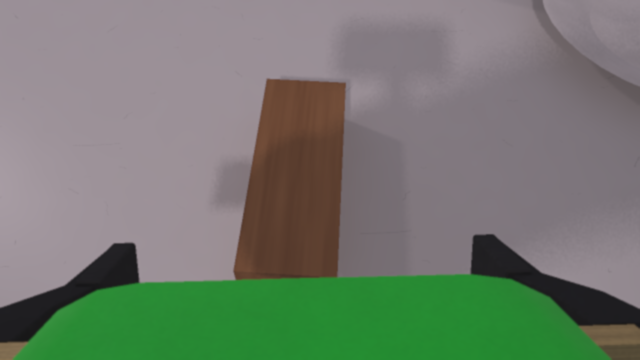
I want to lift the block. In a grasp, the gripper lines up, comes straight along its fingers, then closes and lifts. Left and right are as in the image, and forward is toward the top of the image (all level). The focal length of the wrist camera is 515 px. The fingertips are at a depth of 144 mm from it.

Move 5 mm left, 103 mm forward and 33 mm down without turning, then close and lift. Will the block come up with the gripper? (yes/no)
no

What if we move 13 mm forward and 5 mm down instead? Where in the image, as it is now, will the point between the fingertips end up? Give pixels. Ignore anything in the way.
(307, 231)

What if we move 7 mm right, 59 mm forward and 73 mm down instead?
(324, 220)

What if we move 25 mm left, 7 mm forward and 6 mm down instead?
(221, 252)

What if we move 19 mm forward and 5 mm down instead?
(307, 213)

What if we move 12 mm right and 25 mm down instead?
(343, 299)

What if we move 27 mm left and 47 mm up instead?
(174, 159)

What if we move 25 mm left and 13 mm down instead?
(223, 282)
